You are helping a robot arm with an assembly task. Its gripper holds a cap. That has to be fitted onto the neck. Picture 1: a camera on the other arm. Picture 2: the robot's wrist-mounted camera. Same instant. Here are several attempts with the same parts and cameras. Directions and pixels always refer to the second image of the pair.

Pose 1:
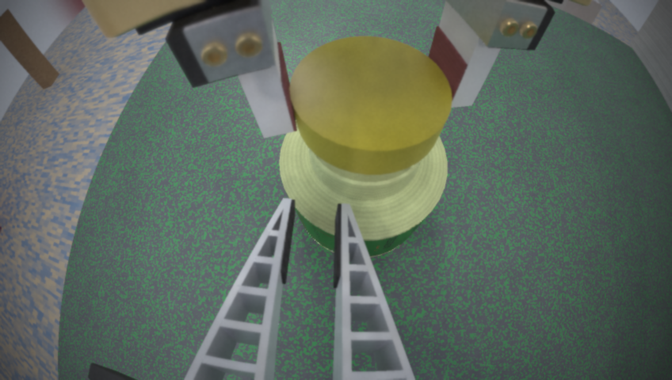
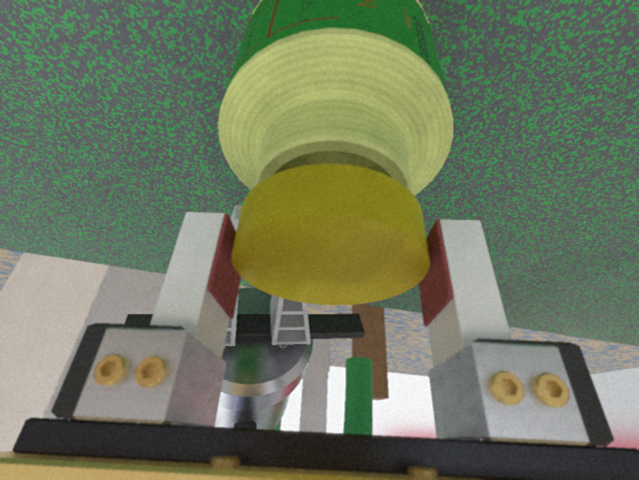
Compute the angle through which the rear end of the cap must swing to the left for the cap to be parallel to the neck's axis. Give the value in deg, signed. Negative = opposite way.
0

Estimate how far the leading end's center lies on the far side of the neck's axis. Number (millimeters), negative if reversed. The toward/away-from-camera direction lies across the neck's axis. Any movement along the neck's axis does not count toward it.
-0.2

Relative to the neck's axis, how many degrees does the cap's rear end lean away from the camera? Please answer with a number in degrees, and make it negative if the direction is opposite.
0
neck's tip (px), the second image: [331, 199]
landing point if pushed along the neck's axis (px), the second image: [331, 198]

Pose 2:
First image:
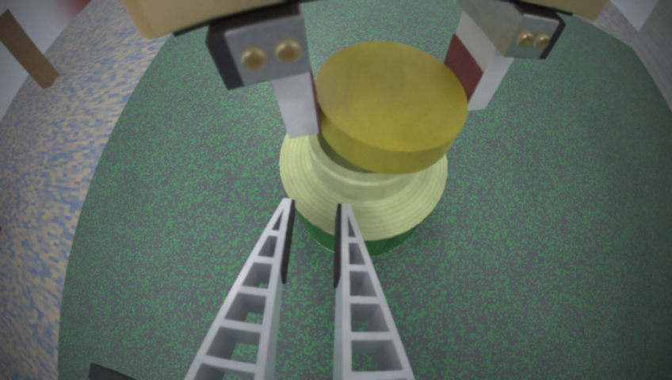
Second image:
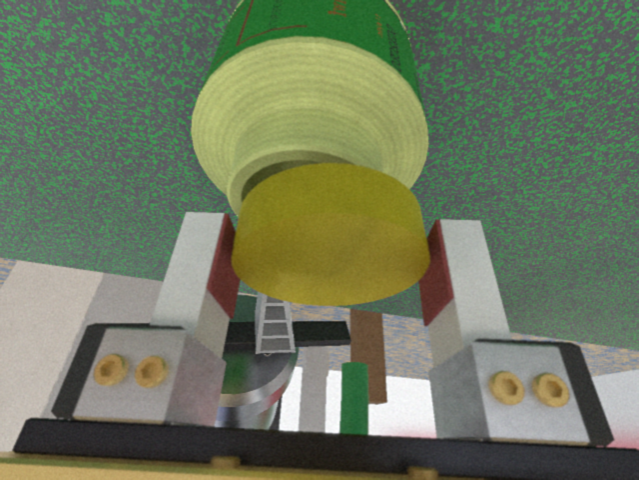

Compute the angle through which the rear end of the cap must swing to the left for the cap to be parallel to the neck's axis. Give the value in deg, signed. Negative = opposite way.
2

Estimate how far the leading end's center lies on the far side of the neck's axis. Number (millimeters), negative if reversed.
-0.8

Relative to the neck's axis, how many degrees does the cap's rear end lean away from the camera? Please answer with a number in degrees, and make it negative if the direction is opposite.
0
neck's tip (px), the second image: [305, 207]
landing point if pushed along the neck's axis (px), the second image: [330, 207]

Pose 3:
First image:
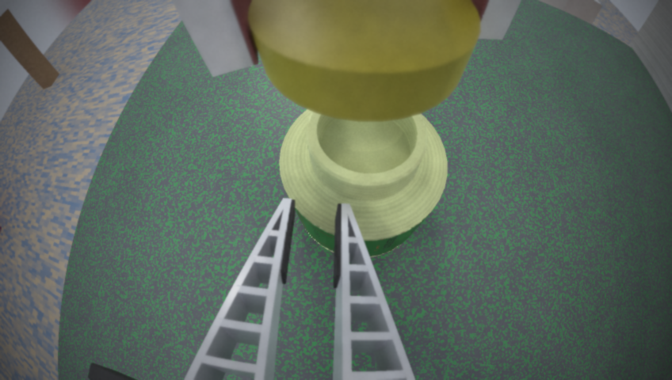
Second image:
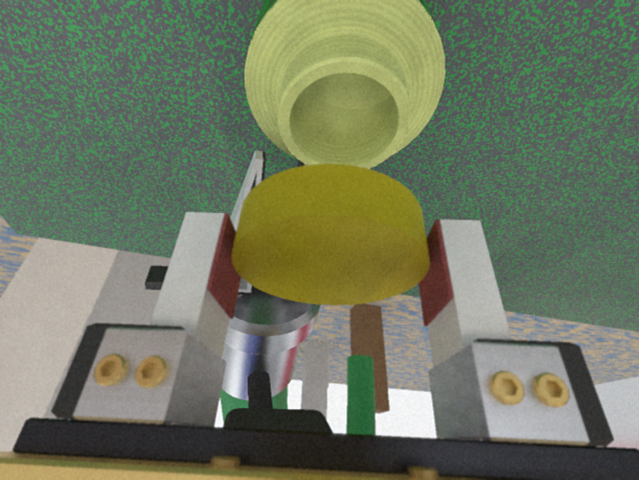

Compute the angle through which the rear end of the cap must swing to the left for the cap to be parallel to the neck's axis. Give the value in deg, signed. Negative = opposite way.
-1

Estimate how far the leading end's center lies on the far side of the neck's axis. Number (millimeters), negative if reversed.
2.8

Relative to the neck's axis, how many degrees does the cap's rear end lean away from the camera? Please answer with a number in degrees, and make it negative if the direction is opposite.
3
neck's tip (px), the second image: [343, 126]
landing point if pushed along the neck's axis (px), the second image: [331, 133]

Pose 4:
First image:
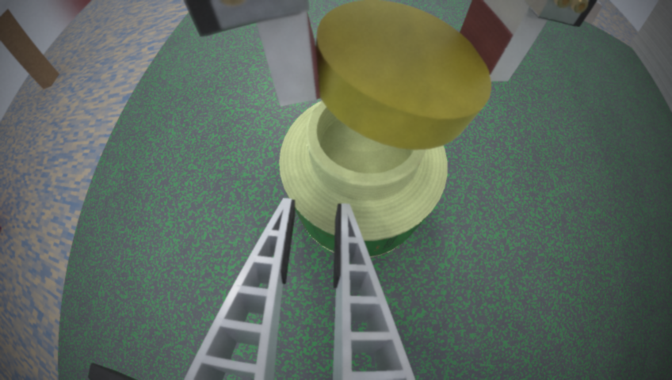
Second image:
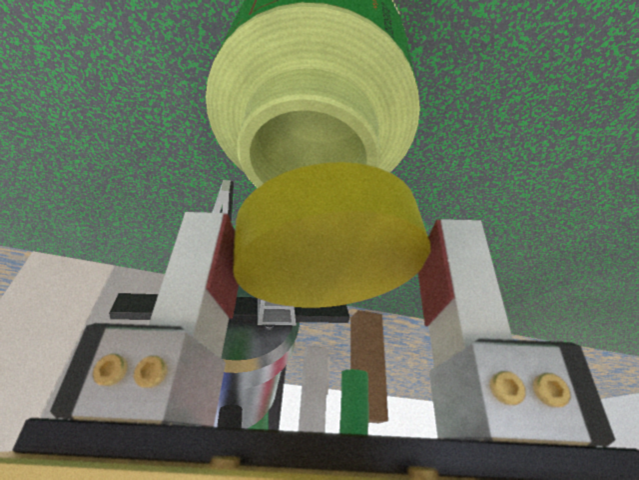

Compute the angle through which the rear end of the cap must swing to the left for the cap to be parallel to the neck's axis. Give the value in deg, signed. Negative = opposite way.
9

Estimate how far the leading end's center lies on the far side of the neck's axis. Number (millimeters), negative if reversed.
0.9

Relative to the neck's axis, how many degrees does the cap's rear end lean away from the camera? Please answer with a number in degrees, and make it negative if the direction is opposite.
2
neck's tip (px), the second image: [308, 163]
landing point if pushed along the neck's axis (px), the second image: [329, 167]

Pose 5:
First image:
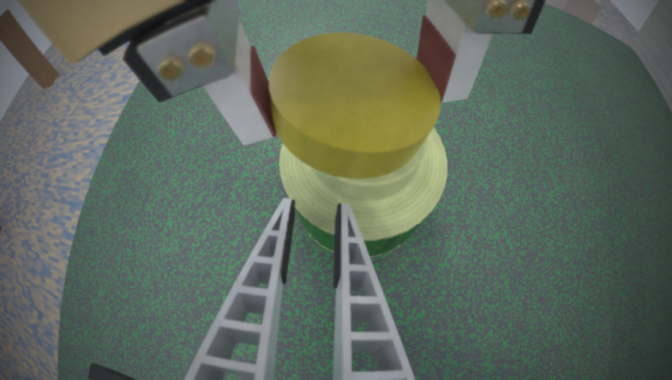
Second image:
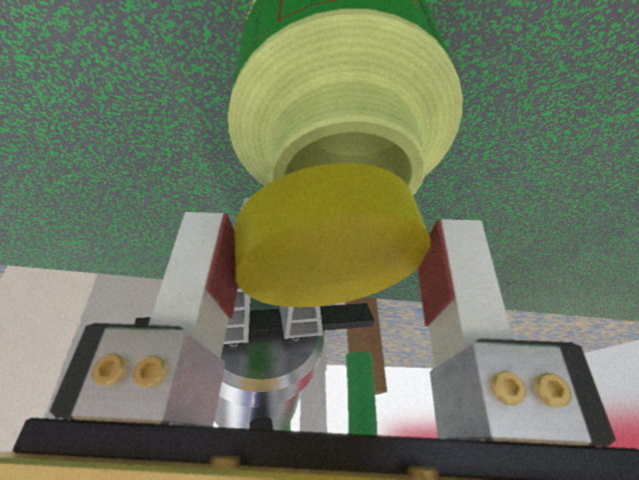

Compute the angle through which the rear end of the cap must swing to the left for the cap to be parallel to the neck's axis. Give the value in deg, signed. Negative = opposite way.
8

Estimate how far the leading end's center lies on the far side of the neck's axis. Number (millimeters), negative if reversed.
1.7

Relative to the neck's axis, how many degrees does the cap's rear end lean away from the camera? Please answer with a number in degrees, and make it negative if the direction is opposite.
1
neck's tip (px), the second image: [347, 183]
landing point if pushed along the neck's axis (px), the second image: [324, 188]

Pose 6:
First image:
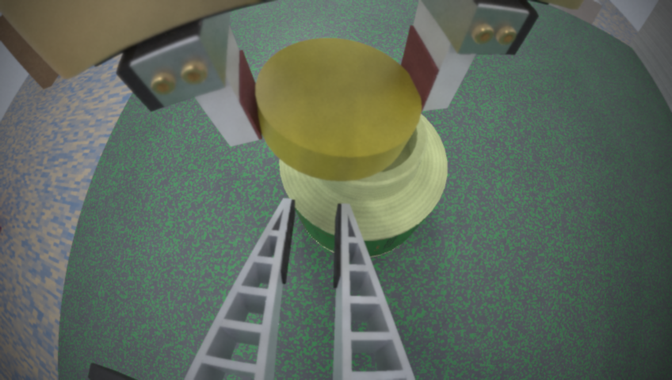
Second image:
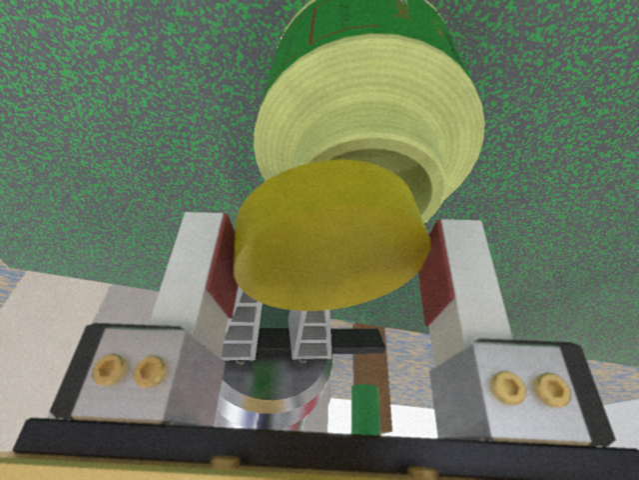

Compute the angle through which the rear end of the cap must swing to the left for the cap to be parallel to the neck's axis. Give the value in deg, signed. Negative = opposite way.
10

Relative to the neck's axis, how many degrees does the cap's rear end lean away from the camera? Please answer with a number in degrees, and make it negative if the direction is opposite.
2
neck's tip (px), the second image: [366, 200]
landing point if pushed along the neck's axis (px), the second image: [327, 199]
